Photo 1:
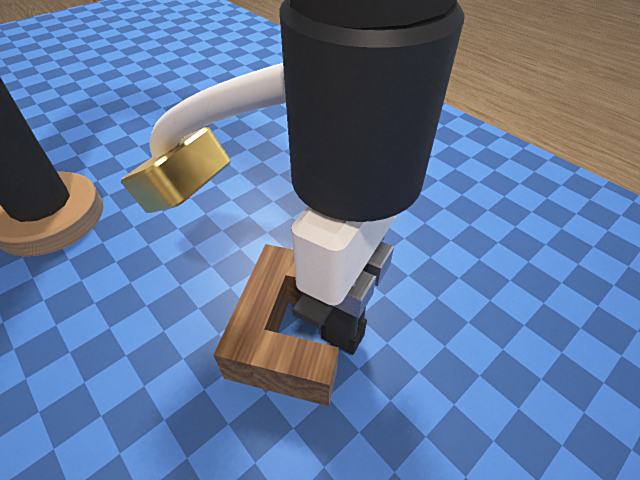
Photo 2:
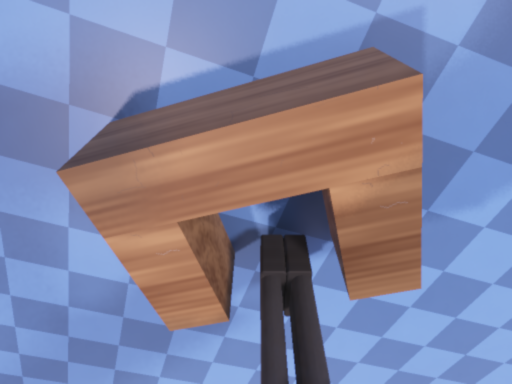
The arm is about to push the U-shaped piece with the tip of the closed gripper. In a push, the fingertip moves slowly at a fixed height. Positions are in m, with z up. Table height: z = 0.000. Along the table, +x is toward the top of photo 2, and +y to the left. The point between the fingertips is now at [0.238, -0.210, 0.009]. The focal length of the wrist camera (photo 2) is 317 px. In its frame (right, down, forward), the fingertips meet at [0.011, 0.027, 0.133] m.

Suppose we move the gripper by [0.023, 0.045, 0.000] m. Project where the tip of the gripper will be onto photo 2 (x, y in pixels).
[165, 212]

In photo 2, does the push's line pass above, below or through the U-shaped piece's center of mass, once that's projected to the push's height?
Below it

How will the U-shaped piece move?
It slides, and turns clockwise by about 30° (seen from above).
